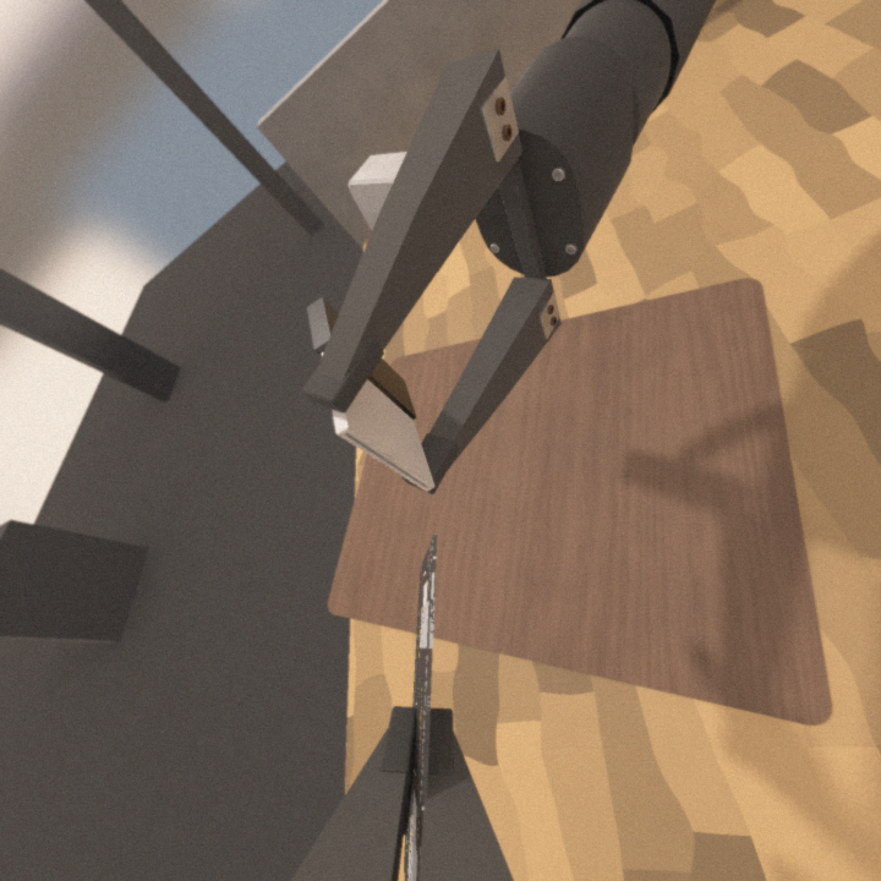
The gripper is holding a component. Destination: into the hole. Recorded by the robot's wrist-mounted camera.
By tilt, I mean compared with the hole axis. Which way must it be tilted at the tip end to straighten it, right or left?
left
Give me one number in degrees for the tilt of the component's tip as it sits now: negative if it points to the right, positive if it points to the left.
-19°
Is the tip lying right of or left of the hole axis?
right
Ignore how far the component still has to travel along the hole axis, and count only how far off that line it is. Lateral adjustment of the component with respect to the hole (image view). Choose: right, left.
Left
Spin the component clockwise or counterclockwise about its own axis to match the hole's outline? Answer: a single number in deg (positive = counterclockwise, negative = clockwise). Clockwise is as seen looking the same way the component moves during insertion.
+32
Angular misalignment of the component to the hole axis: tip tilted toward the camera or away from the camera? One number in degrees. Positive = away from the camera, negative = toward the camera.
-7
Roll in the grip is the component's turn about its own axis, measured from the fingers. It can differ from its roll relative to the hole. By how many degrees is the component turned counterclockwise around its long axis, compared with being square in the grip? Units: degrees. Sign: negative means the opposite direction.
-7
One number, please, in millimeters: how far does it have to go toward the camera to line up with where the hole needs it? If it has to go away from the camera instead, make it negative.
+10 mm
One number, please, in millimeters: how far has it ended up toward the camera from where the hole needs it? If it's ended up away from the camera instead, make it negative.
-10 mm
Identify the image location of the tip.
[427, 553]
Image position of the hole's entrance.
[393, 465]
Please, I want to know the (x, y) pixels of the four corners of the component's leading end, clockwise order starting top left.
[433, 534], [436, 534], [422, 566], [420, 566]
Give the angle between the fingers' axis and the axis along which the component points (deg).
65°
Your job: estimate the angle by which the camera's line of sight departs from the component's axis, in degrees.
79°
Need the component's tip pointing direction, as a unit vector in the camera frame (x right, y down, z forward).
[0.04, -0.89, 0.45]
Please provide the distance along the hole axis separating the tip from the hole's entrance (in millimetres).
30 mm
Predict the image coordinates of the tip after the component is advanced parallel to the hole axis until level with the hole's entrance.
[405, 476]
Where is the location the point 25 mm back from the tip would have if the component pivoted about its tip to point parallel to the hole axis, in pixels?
[449, 631]
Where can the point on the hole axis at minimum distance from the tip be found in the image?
[415, 545]
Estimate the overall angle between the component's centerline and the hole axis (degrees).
20°
